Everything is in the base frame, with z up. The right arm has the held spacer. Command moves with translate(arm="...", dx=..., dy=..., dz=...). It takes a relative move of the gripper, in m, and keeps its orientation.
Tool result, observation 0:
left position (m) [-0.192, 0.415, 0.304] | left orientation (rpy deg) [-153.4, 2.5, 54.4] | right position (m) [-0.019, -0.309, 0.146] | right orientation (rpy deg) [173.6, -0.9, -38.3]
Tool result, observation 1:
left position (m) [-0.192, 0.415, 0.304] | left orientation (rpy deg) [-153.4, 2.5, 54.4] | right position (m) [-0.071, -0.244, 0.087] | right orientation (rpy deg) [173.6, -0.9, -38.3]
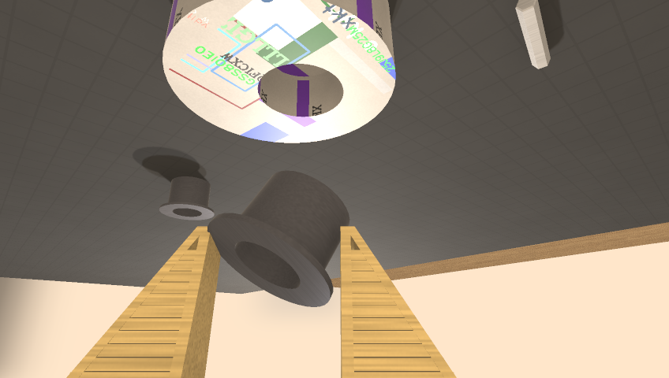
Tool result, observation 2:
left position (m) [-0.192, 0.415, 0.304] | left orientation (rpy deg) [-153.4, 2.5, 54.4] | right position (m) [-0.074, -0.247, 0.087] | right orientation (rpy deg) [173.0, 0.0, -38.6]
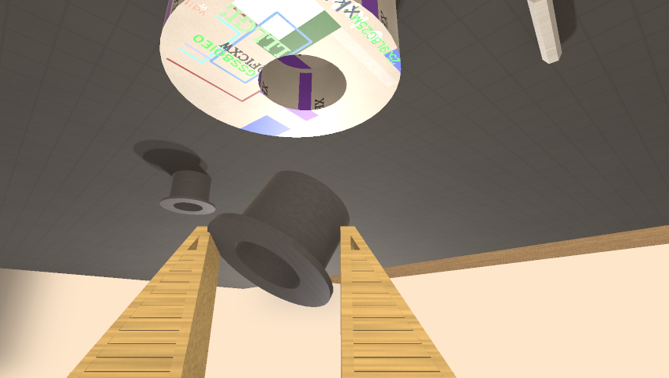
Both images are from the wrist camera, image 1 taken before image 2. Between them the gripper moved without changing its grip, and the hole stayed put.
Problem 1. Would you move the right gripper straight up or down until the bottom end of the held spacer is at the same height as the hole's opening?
translate(arm="right", dx=0.000, dy=0.000, dz=-0.054)
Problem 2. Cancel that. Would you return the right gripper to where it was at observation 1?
translate(arm="right", dx=0.003, dy=0.003, dz=0.000)
